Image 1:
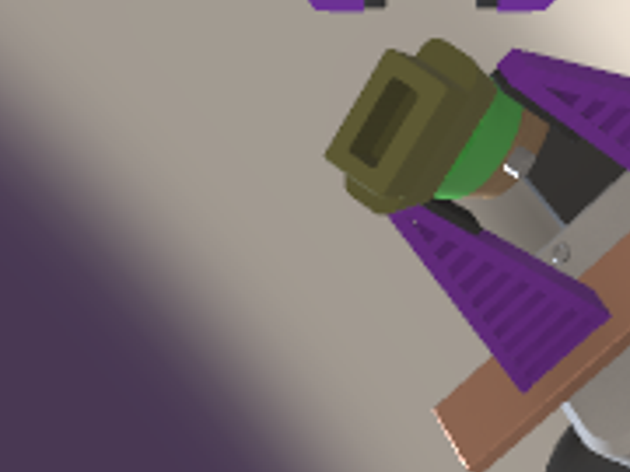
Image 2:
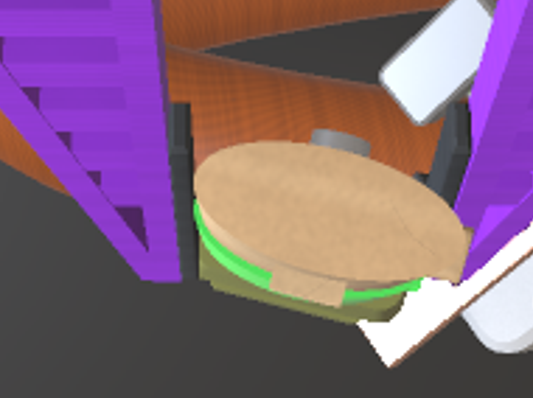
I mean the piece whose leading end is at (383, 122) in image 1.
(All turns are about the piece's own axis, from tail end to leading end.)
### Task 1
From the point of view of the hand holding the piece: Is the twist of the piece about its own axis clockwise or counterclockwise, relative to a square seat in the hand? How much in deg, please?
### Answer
clockwise, 14.2°

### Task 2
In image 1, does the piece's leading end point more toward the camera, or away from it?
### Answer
toward

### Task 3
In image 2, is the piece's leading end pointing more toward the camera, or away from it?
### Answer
away

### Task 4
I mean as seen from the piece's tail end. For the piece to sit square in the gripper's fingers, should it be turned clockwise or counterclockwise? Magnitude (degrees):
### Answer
counterclockwise, 14.2°

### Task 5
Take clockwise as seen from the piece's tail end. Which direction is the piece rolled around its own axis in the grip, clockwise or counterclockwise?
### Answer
clockwise

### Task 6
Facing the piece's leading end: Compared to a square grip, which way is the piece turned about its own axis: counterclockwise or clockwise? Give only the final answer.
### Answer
counterclockwise
